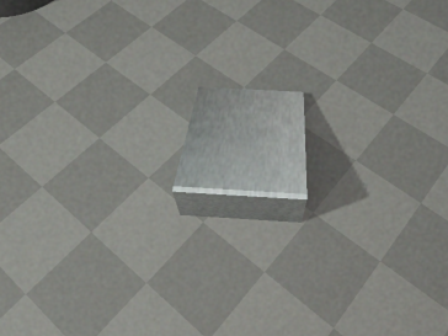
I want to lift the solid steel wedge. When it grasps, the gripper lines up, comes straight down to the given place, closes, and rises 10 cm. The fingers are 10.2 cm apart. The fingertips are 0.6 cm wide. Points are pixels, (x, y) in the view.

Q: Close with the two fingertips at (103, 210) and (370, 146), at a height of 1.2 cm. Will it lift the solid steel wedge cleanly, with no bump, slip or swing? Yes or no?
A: Yes
